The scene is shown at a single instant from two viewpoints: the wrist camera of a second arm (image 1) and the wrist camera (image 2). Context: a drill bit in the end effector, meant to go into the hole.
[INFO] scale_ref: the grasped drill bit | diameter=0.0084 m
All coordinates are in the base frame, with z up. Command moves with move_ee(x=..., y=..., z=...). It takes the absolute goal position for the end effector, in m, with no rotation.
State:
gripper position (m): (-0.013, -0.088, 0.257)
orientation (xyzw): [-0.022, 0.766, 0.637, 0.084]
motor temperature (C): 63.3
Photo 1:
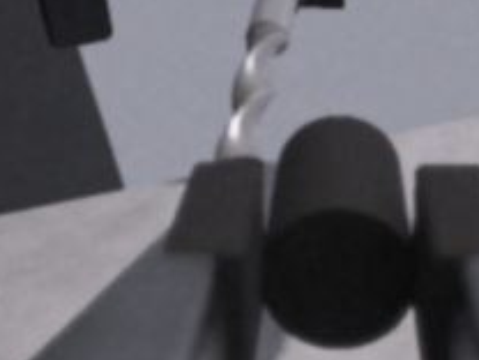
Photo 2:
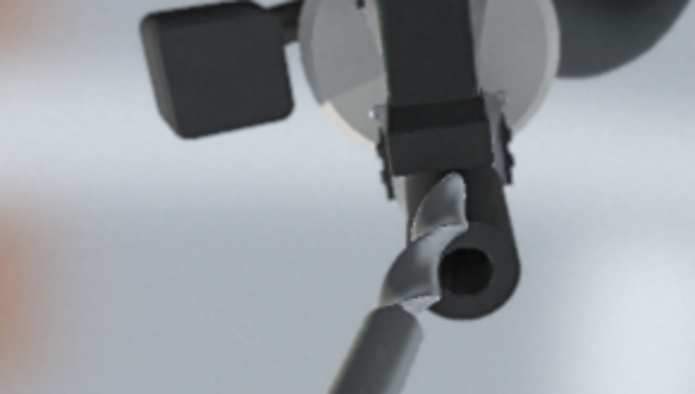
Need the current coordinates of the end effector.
(-0.013, -0.088, 0.257)
